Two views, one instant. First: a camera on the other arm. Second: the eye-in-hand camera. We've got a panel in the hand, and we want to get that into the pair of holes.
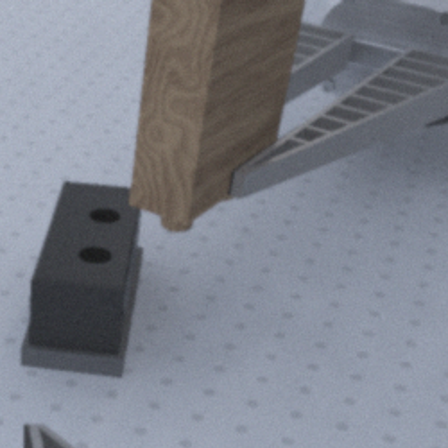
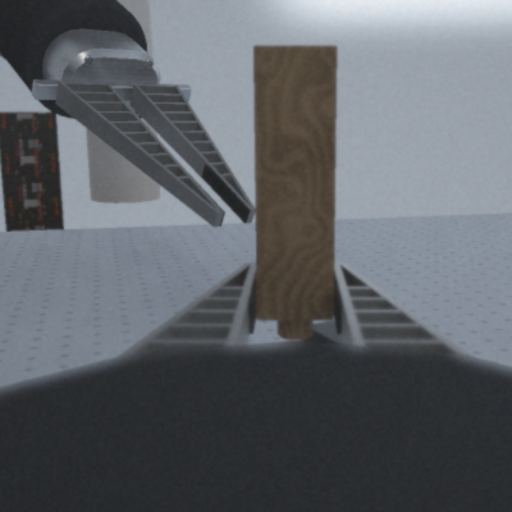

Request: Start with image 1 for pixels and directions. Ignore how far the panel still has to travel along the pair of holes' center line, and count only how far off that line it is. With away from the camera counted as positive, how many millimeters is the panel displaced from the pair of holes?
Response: -1 mm
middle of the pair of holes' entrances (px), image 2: (378, 345)
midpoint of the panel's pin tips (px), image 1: (198, 210)
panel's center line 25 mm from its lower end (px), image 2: (295, 229)
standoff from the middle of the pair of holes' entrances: 11 mm
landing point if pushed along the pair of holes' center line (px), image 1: (193, 245)
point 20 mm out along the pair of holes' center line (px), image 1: (105, 171)

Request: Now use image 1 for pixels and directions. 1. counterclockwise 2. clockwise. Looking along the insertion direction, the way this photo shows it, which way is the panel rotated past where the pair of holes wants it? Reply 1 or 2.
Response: 2

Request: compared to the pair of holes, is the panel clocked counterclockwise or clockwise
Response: clockwise

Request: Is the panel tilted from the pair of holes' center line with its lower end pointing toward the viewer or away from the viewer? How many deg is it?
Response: 0°
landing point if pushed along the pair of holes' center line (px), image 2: (294, 360)
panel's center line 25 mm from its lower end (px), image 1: (212, 124)

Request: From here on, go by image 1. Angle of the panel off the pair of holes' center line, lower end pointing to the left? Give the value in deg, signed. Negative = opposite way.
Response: 0
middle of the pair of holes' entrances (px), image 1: (100, 234)
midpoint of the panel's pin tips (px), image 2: (295, 321)

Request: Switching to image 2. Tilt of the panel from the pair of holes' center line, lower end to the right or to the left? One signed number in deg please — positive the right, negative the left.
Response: 0
